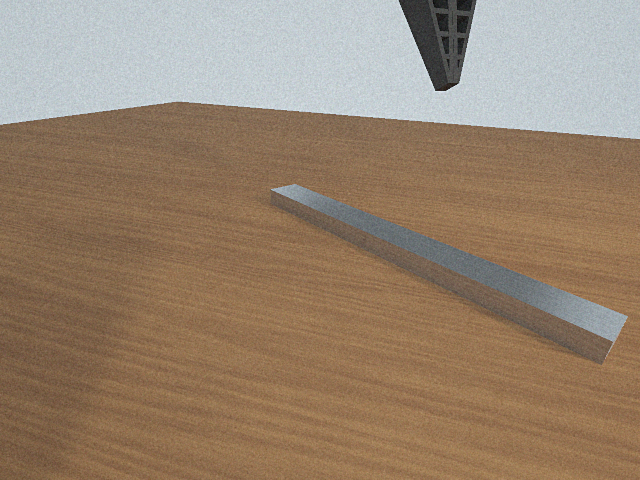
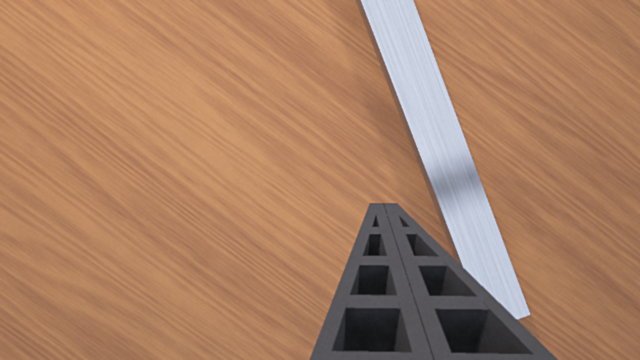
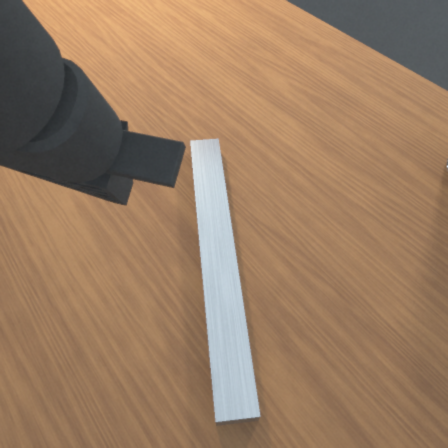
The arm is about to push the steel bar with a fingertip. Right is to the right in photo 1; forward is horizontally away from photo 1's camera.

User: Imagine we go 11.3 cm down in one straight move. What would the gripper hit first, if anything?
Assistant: The table
